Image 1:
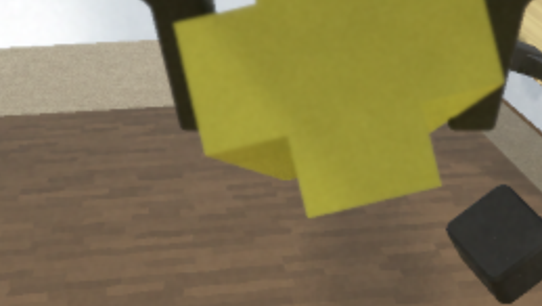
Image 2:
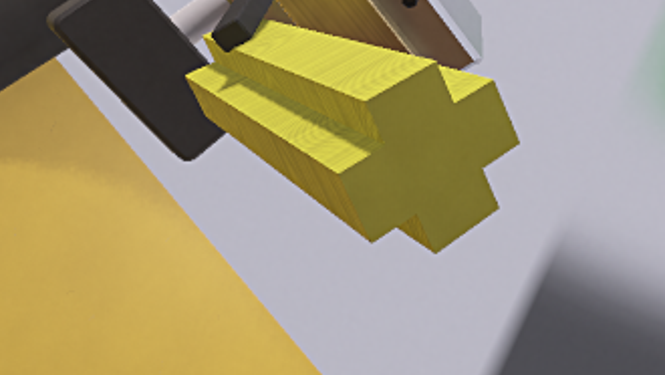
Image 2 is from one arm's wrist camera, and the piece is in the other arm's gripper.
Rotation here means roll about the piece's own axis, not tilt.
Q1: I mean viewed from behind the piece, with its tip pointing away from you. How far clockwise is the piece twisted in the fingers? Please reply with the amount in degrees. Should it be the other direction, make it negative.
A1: -14

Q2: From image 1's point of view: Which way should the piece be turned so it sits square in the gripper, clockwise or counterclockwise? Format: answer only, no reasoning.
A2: Clockwise

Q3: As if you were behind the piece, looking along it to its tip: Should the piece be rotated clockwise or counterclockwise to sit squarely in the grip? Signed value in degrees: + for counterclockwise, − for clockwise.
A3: -14
